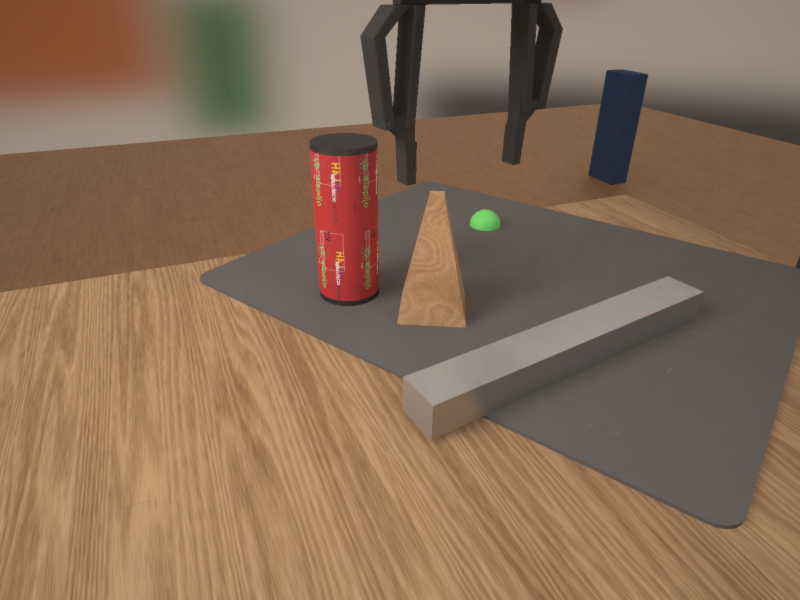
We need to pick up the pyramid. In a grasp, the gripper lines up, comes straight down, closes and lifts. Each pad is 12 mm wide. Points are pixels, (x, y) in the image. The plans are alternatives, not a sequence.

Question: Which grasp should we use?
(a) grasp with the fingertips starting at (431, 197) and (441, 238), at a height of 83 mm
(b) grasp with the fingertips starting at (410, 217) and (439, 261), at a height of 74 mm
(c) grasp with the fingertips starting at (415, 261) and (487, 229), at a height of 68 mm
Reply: (a)
